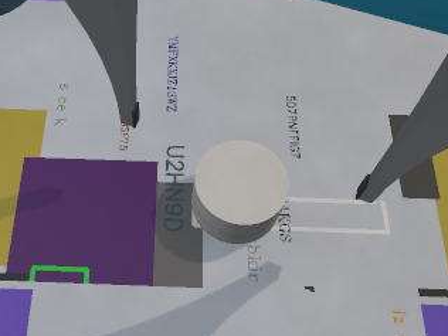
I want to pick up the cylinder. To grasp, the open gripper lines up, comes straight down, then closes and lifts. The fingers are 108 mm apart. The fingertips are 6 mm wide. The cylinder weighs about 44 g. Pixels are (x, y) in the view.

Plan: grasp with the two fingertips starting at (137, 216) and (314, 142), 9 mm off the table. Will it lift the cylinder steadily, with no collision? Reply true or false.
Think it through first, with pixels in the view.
Way in: clear.
The fingers overlap it by 18 mm from their tips.
Width at the pads: 44 mm
Once gripped, the pads press on it about 20° from head-on.
Weight: about 44 g
Center of mass: (238, 192), 11 mm horizontally from the middle of where it's gripped
The pads can hold that.
Answer: true
